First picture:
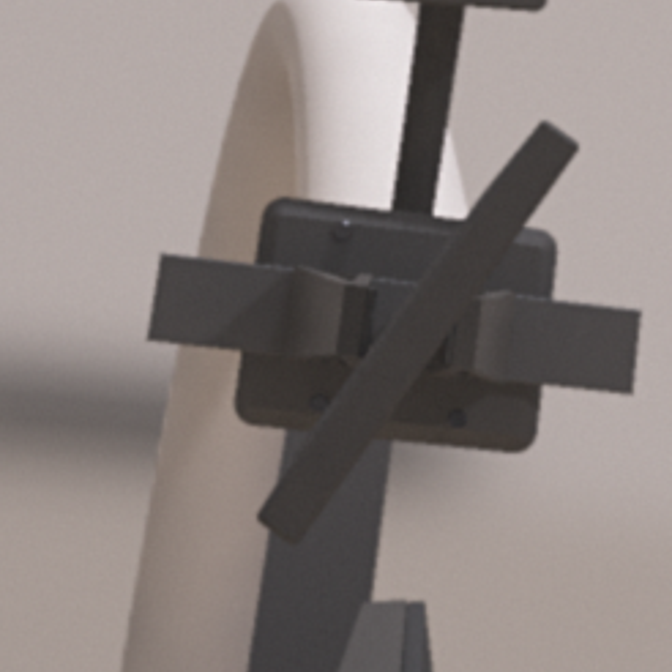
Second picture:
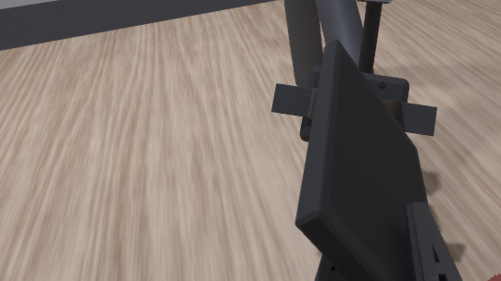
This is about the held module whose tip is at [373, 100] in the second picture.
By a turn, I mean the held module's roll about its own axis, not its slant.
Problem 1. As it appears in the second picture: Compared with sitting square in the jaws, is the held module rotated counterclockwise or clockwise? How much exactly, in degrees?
29° counterclockwise
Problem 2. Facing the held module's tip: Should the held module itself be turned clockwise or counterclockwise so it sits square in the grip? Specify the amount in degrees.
29° counterclockwise
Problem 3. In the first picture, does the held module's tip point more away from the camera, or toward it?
Toward
